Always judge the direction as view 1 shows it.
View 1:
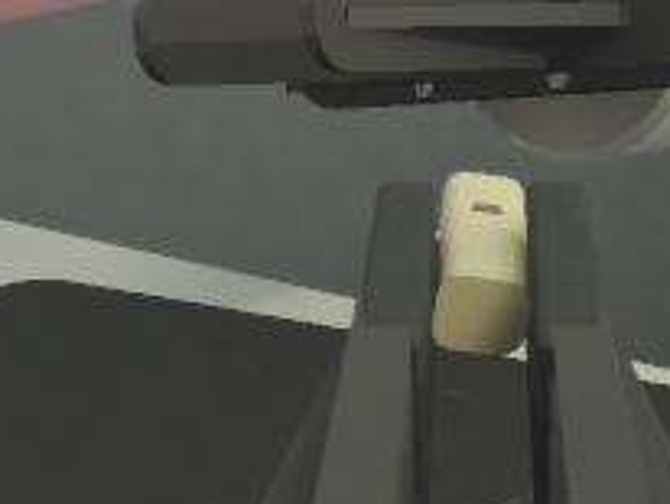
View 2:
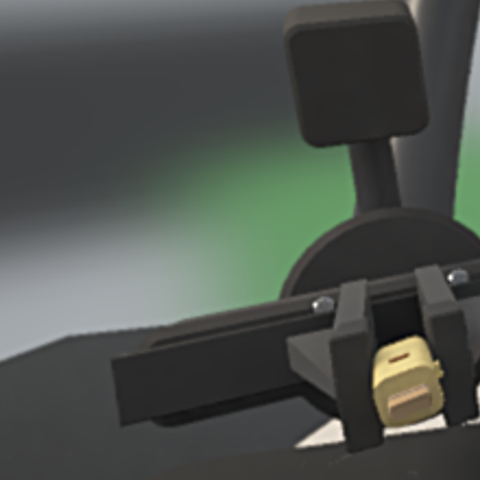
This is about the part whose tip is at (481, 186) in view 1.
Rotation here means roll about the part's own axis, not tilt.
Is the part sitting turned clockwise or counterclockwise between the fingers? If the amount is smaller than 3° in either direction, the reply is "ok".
Clockwise
